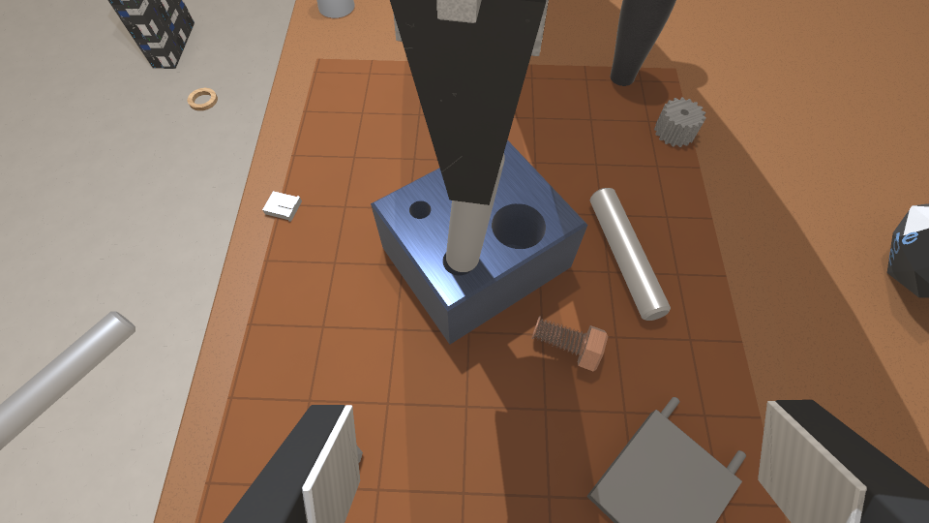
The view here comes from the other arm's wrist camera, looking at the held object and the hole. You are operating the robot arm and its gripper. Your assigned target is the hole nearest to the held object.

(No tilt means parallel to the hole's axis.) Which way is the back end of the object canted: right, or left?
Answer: It's canted right.
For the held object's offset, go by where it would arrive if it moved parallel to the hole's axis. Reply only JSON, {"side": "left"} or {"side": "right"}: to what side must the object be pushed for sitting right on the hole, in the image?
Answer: {"side": "left"}
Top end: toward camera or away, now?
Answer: toward
